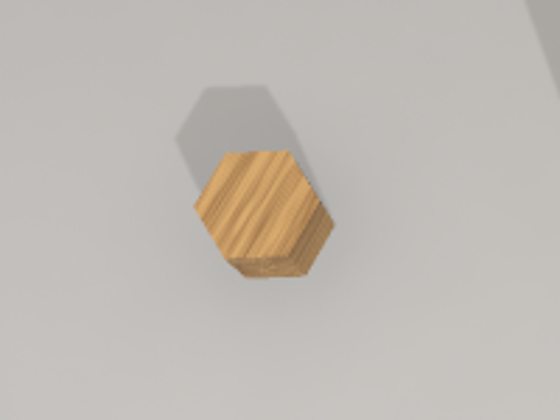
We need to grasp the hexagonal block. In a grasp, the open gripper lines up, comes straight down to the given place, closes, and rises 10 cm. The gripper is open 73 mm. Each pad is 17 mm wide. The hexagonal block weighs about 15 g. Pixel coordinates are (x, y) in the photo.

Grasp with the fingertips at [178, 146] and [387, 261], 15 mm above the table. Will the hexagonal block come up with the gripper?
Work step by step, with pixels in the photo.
Way in: clear.
The fingers overlap it by 13 mm from their tips.
Width at the pads: 30 mm
Once gripped, the pads press on it head-on.
Weight: about 15 g
Center of mass: [266, 216], 6 mm horizontally from the middle of where it's gripped
The pads can hold that.
Answer: Yes.
